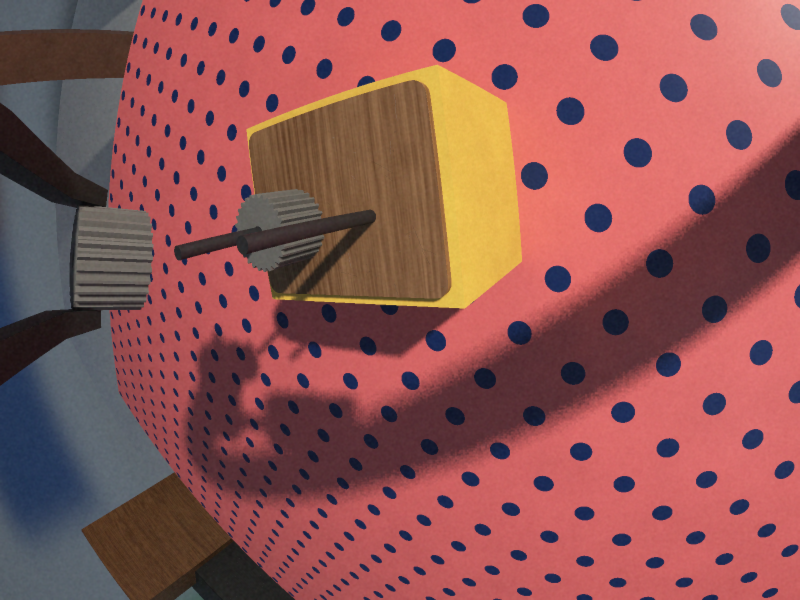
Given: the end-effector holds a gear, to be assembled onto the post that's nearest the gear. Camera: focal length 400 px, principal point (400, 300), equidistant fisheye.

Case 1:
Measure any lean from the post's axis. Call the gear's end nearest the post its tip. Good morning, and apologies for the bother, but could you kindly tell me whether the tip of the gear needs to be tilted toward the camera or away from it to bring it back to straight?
Away
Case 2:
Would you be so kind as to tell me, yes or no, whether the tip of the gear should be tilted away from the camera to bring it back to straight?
Yes
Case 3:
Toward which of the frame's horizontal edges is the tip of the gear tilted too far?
Toward the bottom edge
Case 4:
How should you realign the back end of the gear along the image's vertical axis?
Tilt it down
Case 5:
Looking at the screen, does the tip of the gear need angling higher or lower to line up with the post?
Higher
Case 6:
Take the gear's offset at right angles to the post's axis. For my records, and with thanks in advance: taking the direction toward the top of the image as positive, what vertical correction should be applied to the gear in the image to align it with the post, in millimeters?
-1.0 mm
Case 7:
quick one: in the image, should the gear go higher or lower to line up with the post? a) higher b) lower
b
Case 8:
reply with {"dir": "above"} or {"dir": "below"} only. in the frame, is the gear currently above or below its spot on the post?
{"dir": "above"}
